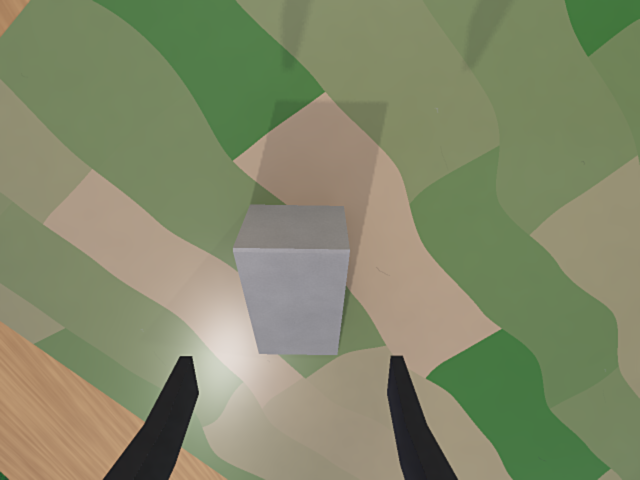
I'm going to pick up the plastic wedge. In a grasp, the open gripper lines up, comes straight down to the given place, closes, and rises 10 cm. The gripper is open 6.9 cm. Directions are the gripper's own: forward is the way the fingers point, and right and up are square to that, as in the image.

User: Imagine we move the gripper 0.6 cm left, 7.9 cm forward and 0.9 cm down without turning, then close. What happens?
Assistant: It's held firmly, and lifts cleanly.

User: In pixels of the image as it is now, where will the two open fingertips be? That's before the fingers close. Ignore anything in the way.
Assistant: [226, 278] and [354, 278]
